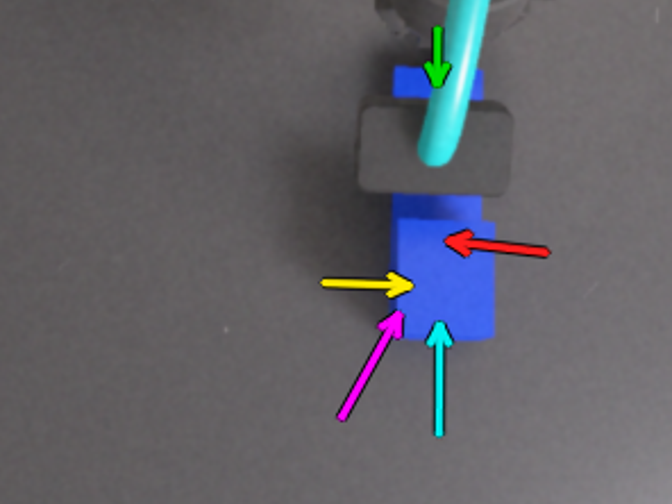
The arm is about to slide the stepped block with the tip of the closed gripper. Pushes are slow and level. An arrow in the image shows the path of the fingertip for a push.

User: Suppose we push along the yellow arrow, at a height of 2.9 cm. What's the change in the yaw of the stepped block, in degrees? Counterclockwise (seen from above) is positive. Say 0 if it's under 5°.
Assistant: 16

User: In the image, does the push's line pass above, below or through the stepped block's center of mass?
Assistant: Below it

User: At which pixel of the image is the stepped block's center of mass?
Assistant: (438, 243)

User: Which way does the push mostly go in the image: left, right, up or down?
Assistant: right
